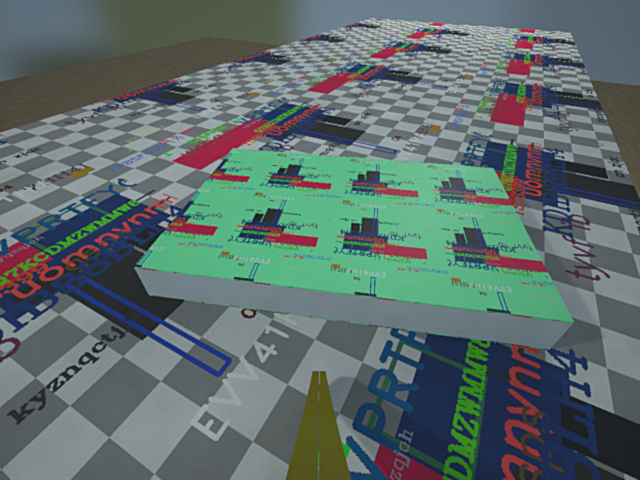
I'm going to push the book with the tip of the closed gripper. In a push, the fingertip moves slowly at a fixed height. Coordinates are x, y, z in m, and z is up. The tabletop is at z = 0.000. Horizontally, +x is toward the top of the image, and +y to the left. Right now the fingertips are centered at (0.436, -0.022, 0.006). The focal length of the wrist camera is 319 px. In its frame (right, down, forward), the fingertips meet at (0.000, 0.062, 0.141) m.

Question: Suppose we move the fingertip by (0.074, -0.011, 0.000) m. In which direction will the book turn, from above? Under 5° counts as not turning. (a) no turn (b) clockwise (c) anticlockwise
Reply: a
